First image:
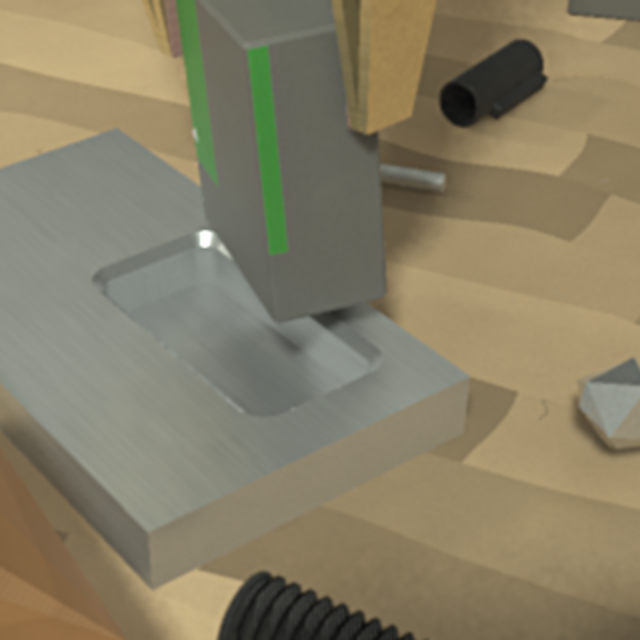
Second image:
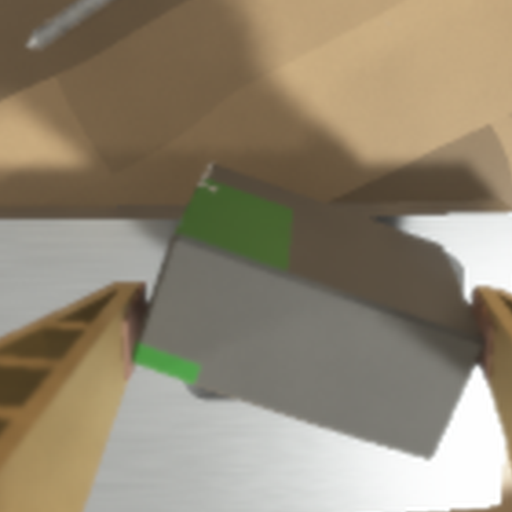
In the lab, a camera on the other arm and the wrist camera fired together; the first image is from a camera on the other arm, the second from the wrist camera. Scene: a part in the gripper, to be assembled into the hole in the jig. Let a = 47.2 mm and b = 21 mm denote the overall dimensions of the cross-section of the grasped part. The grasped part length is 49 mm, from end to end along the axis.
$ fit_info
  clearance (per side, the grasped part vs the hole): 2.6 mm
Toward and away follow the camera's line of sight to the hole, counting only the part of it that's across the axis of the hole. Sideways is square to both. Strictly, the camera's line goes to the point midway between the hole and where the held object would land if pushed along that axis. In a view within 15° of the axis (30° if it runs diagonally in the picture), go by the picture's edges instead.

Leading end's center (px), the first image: (290, 256)
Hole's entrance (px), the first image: (231, 316)
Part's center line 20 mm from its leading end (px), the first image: (280, 155)
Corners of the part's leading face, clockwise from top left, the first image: (208, 219), (301, 197), (383, 297), (277, 323)
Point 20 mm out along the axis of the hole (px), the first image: (230, 220)
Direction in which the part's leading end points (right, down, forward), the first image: [0.13, 0.80, 0.59]
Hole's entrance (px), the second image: (324, 327)
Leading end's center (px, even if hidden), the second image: (309, 254)
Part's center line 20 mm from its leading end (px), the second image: (308, 288)
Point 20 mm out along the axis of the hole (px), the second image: (340, 364)
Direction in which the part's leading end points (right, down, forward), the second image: [0.02, -0.15, 0.99]
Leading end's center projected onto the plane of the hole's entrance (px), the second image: (306, 247)
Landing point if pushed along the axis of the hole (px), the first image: (290, 277)

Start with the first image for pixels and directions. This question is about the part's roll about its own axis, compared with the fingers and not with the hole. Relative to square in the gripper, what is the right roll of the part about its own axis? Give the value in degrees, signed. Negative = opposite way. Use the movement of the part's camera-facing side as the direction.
-19

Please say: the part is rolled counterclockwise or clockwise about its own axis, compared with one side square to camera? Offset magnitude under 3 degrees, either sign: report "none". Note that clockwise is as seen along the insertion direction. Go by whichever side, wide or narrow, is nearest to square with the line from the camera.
Counterclockwise

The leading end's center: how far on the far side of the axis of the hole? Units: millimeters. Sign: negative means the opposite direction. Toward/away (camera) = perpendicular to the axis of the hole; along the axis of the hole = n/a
12.9

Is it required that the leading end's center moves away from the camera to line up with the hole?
No

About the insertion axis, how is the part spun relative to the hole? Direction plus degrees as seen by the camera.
CW 19°

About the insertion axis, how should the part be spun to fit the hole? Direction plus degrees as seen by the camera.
CCW 19°

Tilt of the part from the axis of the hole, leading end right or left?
Right

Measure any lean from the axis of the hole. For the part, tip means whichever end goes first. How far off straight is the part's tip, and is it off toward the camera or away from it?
5°, toward the camera

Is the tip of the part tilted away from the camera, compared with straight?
No
